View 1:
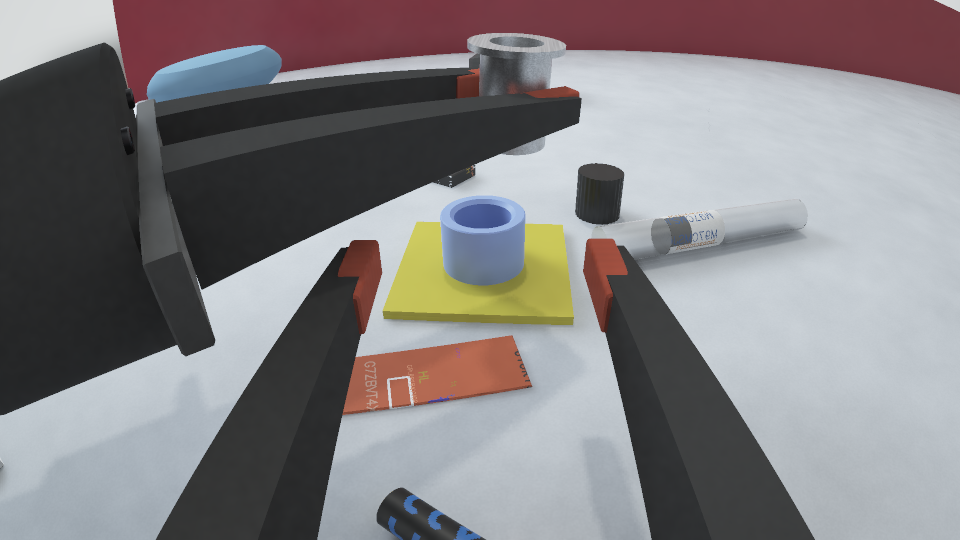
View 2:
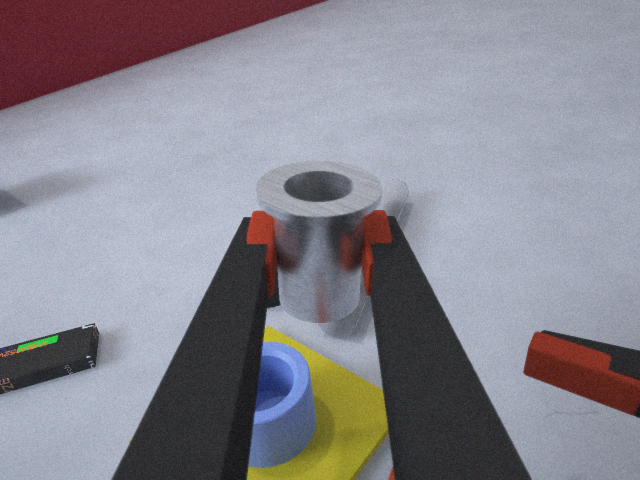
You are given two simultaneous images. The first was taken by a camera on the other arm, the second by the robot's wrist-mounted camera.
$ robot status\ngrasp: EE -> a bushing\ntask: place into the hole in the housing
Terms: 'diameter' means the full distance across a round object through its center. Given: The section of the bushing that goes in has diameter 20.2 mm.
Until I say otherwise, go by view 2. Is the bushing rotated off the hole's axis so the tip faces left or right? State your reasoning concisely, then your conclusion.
Tip at (319, 295)
30 mm back along its center line: (318, 188)
If it were straight, that would be at (307, 188)
The difference has a component of 10.7 px right
At about 4.57 px/mm, that's 10.7 / 4.57 = 2.3 mm
Its top leans asin(2.3 / 30) = 4° that way, so its tip points left
Answer: left
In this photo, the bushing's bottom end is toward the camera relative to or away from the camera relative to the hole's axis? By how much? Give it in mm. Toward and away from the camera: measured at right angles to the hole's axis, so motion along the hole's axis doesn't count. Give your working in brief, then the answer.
View 2: tip at (319, 295), hole at (258, 378)
View 1: tip at (511, 141), hole at (482, 212)
Let g be the gap along the axis, d the offset away from view 2's camera, and s the offset to the right in view 2
s ≈ 20.2 mm
In view 2 it looks 15.5 mm out along the axis: 0.67 g + 0.74 d - 0.08 s = 15.5
In view 1 it looks 9.0 mm across the axis (right is positive): 0.71 d + 0.71 s = 9.0
Solving: g = 33.9 mm, d = -7.5 mm
Answer: 7.5 mm toward
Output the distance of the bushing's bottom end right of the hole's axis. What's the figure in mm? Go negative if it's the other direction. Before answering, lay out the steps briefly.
Tip at (319, 295), hole at (258, 378)
Gap along the axis ≈ 33.8 mm
Pushed straight in, it lands at (329, 384)
Its miss has a component of 68.3 px right
Scale that way ≈ 3.38 px/mm
Offset = 68.3 / 3.38 = 20.2 mm
Answer: 20.2
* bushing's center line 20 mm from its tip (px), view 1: (515, 77)
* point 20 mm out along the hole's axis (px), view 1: (481, 161)
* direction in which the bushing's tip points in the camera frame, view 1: [-0.03, 0.80, 0.60]
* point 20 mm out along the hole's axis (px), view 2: (247, 329)
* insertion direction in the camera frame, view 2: [0.09, 0.84, 0.54]
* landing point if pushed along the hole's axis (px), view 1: (510, 239)
